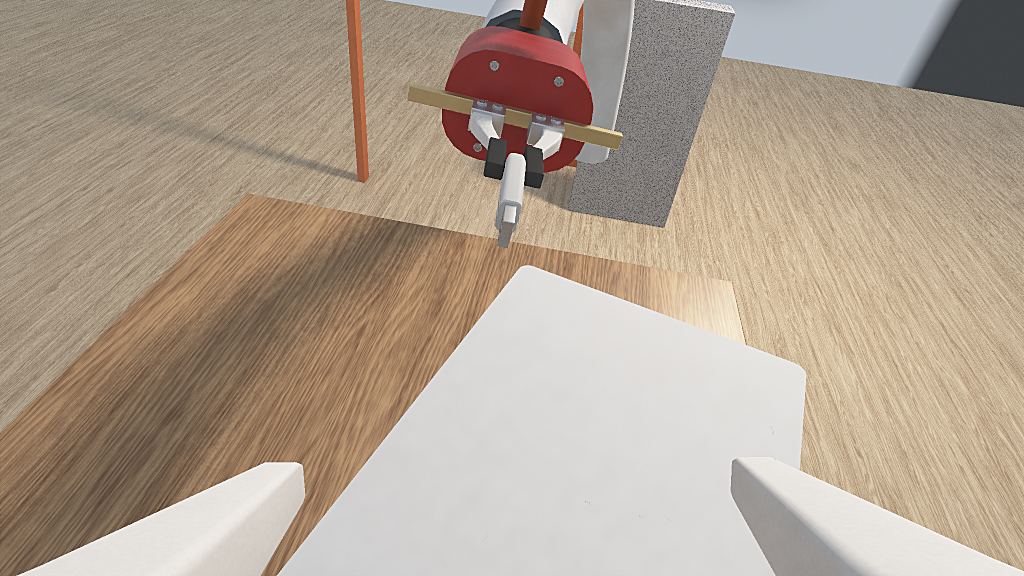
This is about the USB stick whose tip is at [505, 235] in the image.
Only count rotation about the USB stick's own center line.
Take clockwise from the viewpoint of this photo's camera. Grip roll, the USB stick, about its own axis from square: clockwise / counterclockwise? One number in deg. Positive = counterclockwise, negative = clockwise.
1
